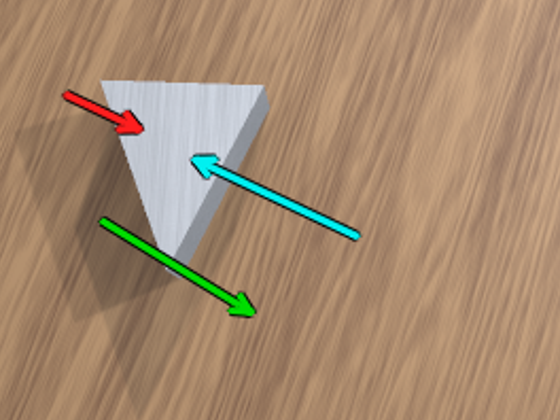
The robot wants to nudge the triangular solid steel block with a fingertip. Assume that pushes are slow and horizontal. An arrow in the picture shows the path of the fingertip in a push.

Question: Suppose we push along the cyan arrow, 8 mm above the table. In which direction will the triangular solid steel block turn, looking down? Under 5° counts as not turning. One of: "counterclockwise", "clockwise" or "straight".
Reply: straight
